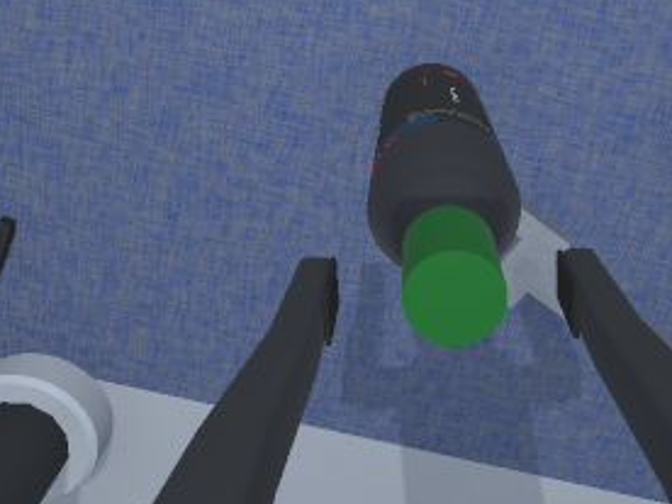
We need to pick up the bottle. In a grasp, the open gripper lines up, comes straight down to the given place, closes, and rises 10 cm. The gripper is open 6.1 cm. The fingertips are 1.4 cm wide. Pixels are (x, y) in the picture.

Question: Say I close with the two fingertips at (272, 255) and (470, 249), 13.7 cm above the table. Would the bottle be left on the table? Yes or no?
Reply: Yes
